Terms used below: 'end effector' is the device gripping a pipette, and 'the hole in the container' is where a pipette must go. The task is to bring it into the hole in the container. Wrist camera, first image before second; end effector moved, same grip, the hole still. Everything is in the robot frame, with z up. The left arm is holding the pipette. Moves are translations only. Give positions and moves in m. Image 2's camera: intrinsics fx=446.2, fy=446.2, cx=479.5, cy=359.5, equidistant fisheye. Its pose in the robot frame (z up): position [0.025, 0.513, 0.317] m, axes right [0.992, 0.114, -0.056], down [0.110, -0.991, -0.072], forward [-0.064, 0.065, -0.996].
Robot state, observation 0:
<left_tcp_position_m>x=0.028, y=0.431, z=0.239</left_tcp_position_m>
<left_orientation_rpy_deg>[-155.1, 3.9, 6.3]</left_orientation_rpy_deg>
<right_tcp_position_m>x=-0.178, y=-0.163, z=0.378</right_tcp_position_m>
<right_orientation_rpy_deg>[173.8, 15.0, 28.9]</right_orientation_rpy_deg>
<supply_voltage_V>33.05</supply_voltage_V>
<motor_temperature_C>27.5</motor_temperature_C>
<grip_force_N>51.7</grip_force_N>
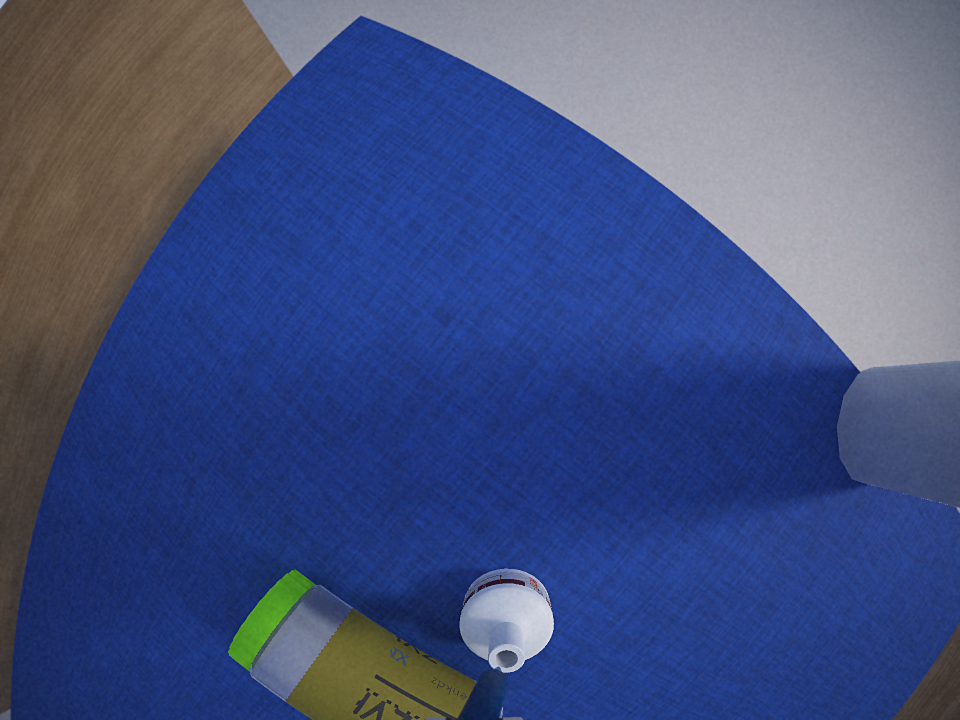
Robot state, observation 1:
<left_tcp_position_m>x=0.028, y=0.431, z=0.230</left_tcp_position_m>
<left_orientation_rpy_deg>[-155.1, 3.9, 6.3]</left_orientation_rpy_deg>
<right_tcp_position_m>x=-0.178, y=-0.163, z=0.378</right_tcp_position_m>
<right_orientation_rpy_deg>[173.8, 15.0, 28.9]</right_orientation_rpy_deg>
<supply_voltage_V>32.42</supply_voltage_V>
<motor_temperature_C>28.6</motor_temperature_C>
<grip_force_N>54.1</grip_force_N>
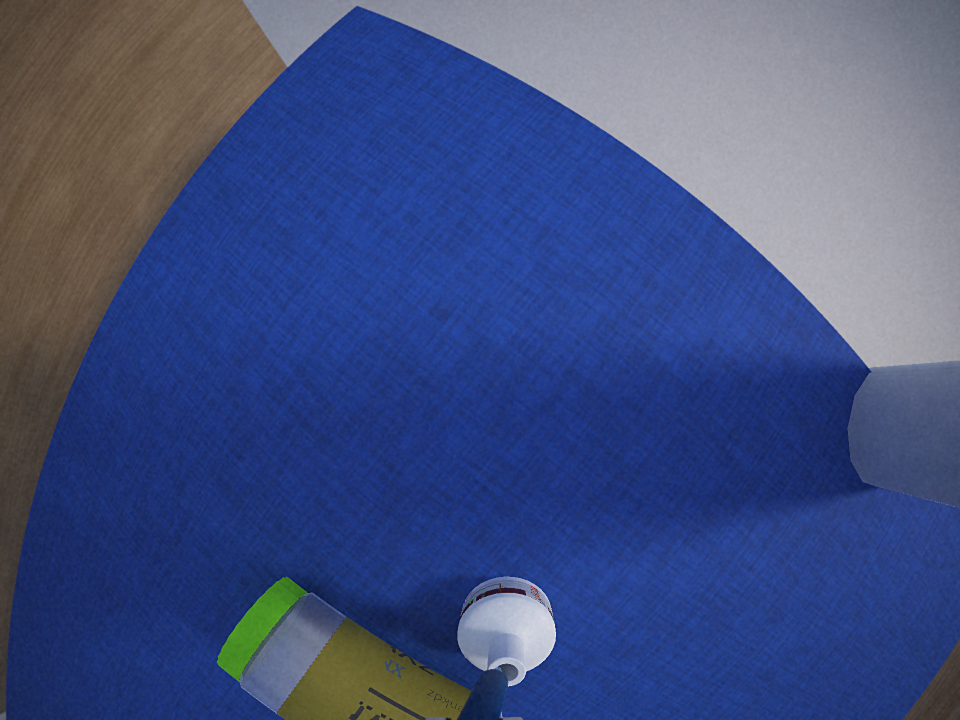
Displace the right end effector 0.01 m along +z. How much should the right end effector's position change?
x=0.000, y=0.000, z=0.010
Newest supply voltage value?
32.42 V
